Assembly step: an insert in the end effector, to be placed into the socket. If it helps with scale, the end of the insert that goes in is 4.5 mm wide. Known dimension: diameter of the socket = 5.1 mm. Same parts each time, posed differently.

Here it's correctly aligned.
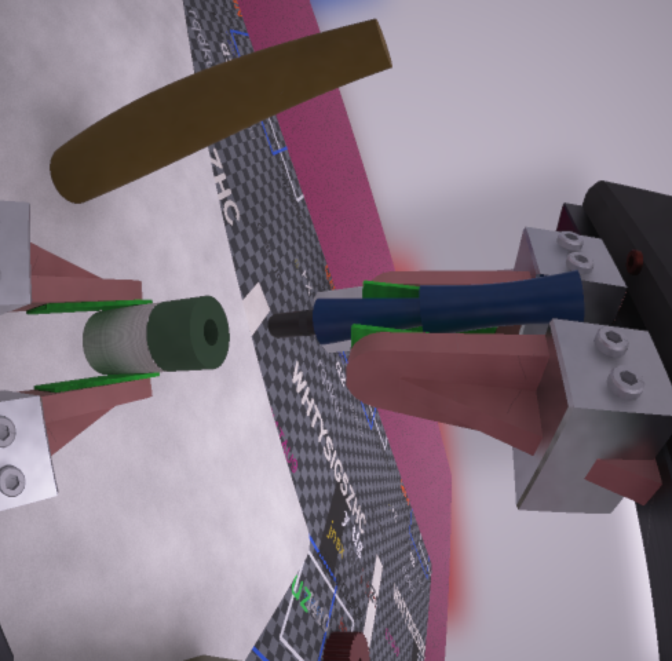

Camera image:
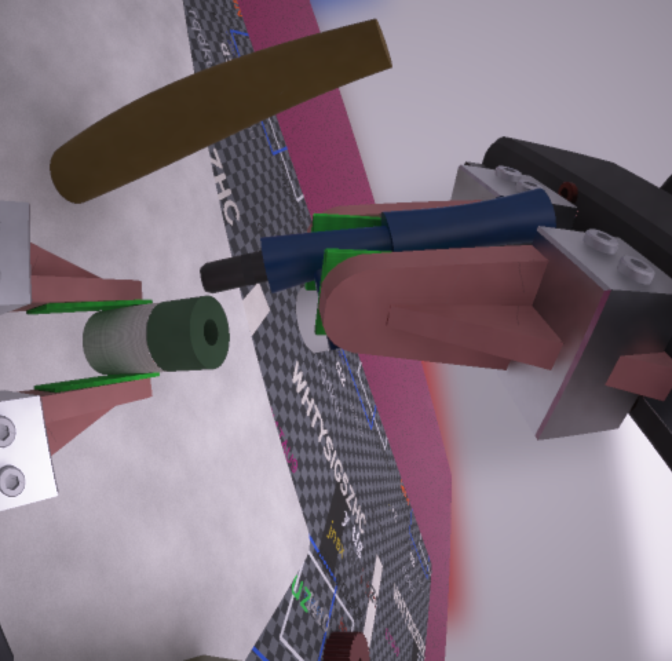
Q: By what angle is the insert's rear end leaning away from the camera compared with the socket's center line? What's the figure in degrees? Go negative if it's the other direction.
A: 21
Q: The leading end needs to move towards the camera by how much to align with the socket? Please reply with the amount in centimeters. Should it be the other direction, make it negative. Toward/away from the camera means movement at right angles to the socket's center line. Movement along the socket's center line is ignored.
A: -1.95
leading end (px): [203, 279]
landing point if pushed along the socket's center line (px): [139, 290]
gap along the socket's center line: 1.22 cm

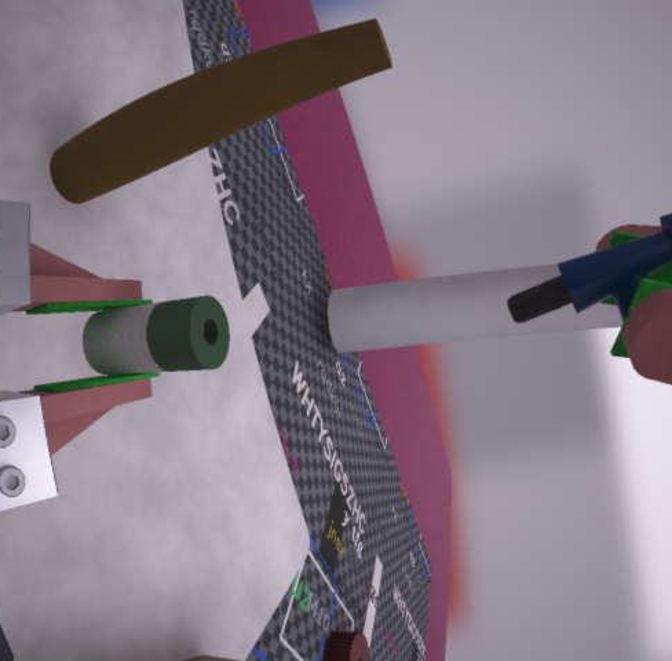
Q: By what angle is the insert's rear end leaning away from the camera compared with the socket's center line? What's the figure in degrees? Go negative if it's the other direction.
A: -12
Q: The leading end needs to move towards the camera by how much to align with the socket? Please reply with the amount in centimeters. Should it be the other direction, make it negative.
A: -0.38
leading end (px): [511, 311]
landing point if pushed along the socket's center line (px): [200, 340]
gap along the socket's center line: 5.39 cm

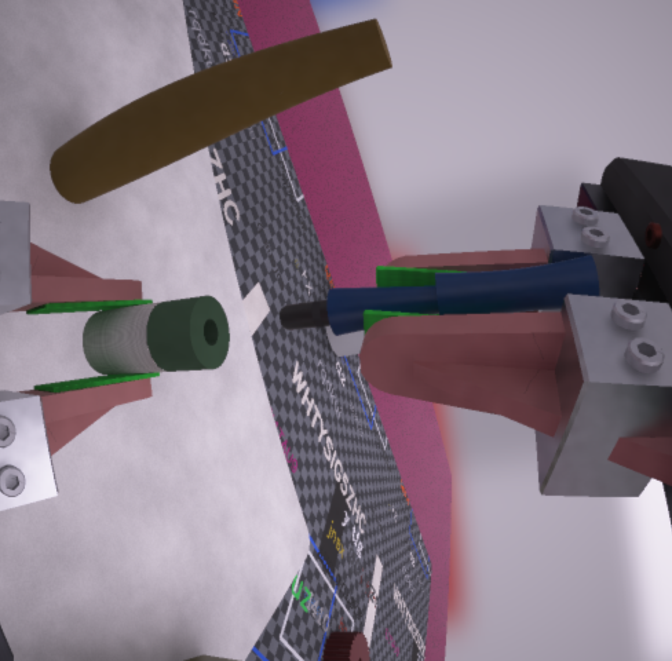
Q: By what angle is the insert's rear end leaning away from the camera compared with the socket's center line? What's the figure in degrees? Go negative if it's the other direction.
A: 2
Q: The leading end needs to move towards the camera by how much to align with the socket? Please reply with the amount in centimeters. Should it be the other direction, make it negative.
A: -0.10
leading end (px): [283, 318]
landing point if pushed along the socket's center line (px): [207, 326]
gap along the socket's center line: 1.58 cm

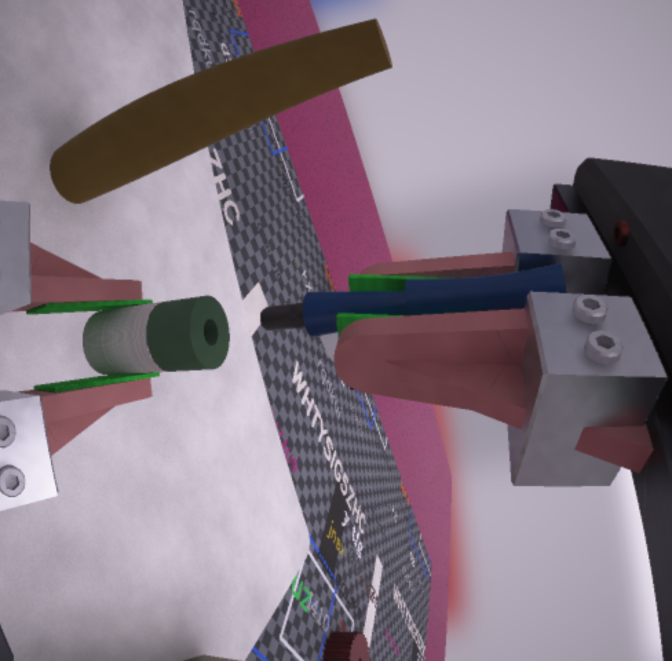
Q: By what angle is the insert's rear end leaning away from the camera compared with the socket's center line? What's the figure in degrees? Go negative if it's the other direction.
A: 0
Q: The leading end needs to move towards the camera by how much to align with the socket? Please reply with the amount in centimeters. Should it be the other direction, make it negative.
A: 0.19
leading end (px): [264, 319]
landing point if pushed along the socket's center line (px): [215, 324]
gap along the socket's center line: 1.06 cm
